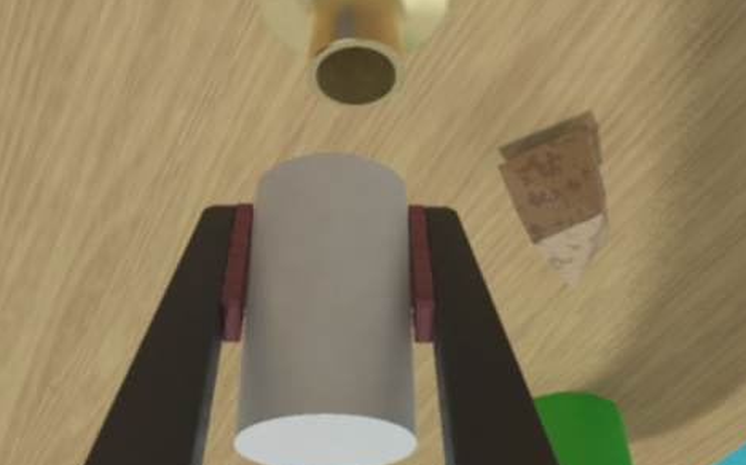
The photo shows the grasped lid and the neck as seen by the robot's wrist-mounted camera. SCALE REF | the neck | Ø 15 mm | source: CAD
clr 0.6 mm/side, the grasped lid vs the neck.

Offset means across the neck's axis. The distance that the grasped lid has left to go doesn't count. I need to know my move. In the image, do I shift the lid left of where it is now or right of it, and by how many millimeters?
Right of it, 3 mm

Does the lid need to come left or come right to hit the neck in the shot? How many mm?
Right, 3 mm

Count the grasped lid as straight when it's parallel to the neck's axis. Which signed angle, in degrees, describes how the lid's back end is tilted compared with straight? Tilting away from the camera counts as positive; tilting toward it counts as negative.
+9°

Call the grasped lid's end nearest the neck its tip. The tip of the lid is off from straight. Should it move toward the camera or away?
away

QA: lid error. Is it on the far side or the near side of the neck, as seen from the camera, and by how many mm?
Near side, 1 mm
